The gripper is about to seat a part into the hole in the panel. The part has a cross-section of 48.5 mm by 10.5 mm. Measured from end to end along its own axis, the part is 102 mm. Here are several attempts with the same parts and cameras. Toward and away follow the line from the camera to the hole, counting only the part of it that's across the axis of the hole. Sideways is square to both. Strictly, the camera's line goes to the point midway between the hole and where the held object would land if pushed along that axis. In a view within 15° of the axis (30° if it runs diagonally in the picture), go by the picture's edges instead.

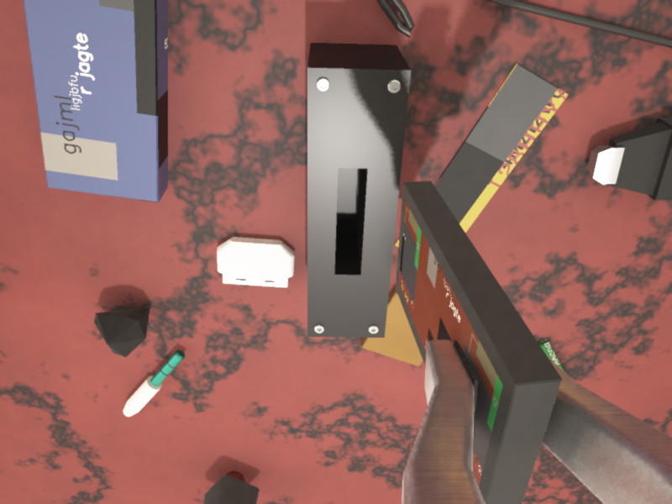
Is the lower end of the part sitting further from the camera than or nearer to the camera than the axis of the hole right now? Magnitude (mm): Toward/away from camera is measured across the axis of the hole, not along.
6 mm further
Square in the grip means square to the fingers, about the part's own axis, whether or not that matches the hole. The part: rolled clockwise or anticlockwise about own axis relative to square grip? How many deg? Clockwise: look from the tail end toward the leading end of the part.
0 degrees
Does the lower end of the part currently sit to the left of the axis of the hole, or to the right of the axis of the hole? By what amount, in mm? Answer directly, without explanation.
23 mm right
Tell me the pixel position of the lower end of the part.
[411, 236]
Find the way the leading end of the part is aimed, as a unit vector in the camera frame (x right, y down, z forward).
[-0.13, -0.53, 0.84]

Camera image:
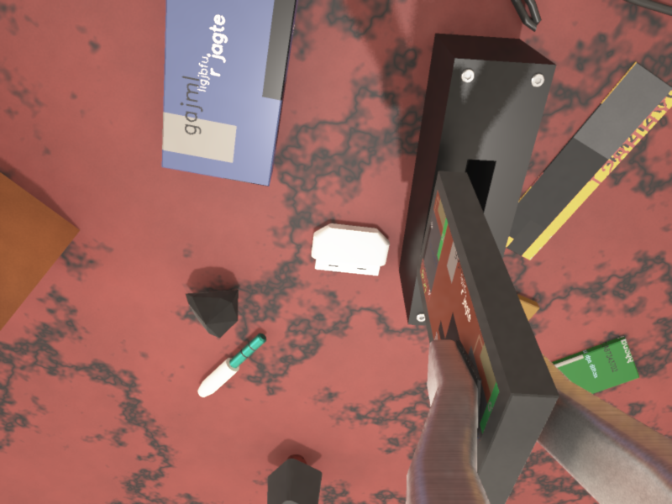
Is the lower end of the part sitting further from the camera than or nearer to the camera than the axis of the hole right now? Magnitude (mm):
7 mm nearer
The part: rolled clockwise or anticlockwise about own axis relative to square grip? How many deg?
4 degrees clockwise
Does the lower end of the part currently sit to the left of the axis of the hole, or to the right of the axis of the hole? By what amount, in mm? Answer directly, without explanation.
12 mm left
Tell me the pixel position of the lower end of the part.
[439, 226]
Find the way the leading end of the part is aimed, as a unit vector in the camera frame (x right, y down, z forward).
[0.00, -0.59, 0.81]

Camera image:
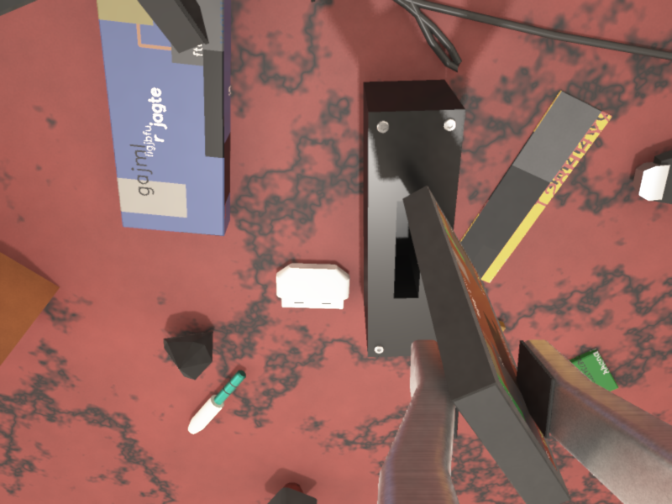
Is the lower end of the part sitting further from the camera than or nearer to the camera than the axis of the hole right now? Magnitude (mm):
9 mm nearer
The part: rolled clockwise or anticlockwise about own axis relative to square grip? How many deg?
32 degrees anticlockwise
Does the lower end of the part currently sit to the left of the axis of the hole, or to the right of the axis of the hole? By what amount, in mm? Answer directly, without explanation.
15 mm right
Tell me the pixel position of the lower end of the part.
[442, 238]
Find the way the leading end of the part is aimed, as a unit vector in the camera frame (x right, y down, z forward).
[0.00, -0.52, 0.85]

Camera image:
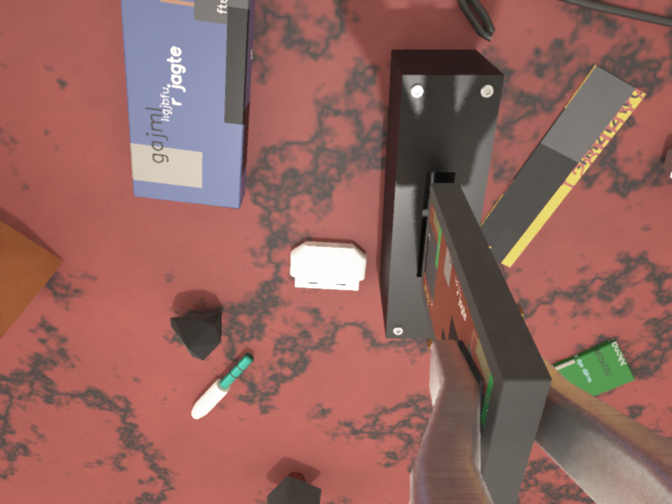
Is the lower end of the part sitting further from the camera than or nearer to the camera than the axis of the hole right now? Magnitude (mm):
0 mm
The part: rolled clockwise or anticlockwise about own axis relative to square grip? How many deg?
0 degrees
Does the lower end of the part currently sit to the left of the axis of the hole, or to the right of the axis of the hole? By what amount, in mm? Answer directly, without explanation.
0 mm
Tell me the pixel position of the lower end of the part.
[438, 238]
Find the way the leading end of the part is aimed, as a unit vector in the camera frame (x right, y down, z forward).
[0.00, -0.52, 0.85]

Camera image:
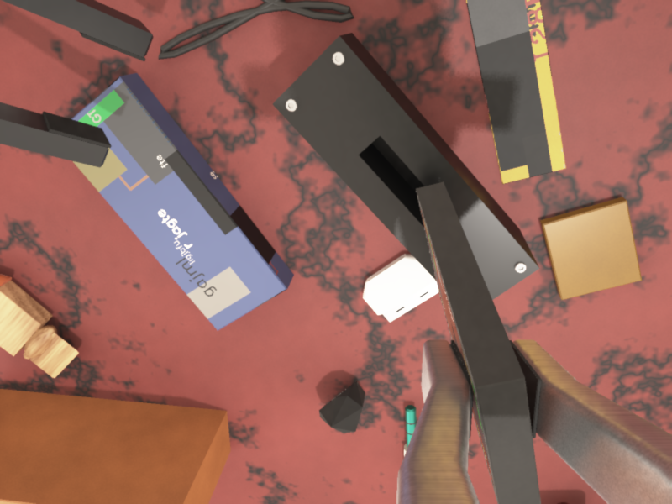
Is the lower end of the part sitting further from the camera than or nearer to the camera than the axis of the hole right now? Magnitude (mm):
19 mm further
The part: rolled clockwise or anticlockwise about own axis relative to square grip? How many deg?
16 degrees anticlockwise
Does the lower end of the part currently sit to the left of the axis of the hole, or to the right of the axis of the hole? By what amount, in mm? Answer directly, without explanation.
11 mm right
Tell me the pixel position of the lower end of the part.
[440, 238]
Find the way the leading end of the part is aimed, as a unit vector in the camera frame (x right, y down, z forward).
[0.00, -0.52, 0.85]

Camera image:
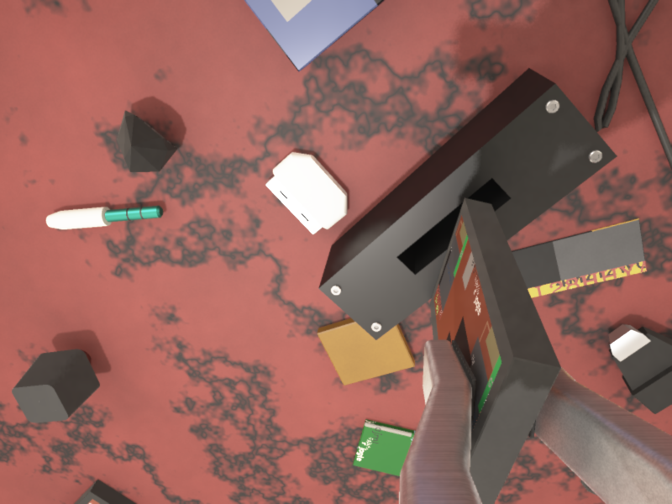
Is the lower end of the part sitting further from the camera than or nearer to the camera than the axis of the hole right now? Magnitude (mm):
12 mm further
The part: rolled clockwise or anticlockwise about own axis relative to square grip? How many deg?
11 degrees clockwise
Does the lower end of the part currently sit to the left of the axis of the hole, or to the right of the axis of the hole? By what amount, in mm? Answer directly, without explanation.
1 mm right
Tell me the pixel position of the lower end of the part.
[459, 255]
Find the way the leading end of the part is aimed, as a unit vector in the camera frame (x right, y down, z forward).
[0.11, -0.43, 0.90]

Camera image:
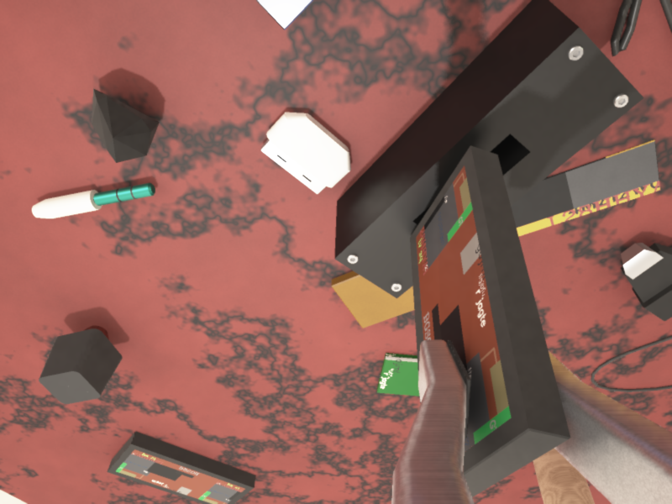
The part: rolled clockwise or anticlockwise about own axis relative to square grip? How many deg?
19 degrees clockwise
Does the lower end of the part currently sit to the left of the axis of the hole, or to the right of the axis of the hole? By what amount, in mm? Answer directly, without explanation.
8 mm left
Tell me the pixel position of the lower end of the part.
[450, 198]
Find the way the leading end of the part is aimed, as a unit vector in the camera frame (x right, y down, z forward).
[0.05, -0.73, 0.68]

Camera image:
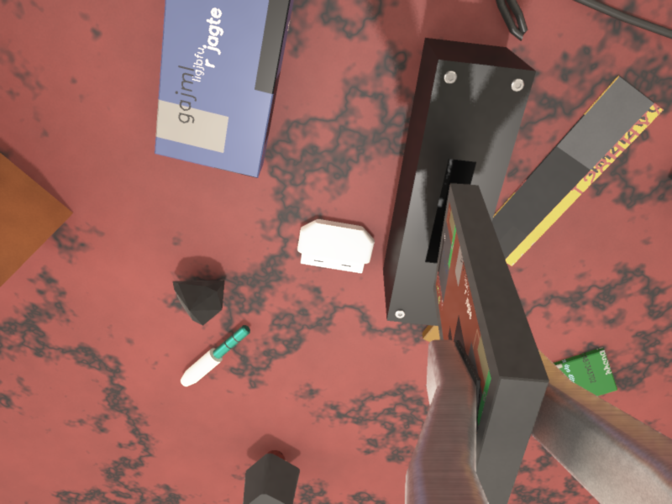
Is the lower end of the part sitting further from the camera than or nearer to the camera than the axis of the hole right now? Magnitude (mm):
2 mm further
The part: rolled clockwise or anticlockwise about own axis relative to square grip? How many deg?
2 degrees clockwise
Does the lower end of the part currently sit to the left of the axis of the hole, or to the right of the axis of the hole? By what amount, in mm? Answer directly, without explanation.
1 mm left
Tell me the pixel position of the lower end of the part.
[454, 239]
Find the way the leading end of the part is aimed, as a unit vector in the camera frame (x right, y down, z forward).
[0.08, -0.52, 0.85]
